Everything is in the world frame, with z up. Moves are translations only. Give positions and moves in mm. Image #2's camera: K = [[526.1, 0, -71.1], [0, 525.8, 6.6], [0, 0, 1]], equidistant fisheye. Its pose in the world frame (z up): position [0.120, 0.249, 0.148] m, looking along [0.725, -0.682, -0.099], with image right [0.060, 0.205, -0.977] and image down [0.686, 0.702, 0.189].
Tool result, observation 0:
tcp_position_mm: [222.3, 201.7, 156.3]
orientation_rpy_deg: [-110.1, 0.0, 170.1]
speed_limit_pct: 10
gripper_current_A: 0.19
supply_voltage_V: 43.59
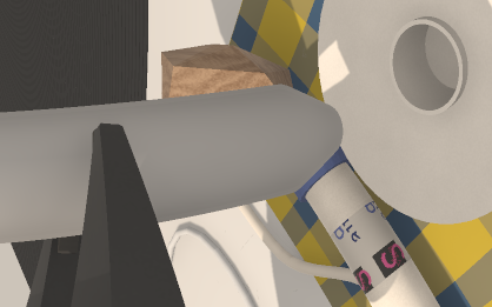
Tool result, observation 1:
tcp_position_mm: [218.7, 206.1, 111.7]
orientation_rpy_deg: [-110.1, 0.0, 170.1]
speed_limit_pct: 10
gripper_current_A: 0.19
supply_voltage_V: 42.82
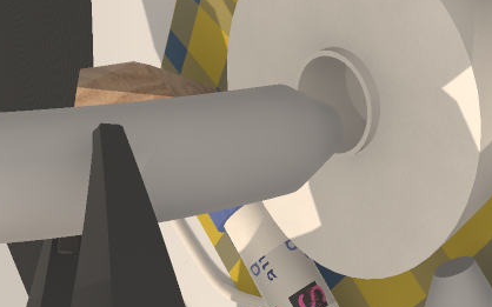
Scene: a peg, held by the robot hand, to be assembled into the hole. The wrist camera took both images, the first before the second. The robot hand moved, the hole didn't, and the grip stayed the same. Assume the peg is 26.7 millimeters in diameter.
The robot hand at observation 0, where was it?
[222.3, 201.7, 156.3]
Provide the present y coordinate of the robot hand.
206.1 mm
